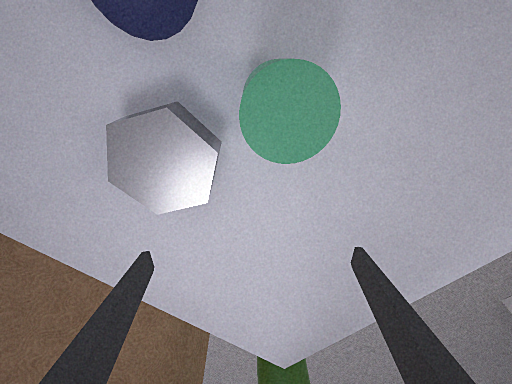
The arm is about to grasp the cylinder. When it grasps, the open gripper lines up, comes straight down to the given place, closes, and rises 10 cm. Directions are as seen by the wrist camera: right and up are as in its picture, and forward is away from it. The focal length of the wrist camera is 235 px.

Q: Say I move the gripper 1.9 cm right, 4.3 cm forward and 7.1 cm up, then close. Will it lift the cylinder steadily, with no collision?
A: Yes

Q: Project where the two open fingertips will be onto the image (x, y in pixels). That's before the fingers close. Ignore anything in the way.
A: [212, 126] and [355, 124]

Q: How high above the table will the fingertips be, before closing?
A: 3.4 cm

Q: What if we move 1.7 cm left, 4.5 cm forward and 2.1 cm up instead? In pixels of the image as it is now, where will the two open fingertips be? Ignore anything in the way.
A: [156, 205] and [297, 203]

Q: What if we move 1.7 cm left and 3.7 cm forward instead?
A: [151, 241] and [300, 238]

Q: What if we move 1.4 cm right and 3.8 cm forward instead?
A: [202, 241] and [350, 238]
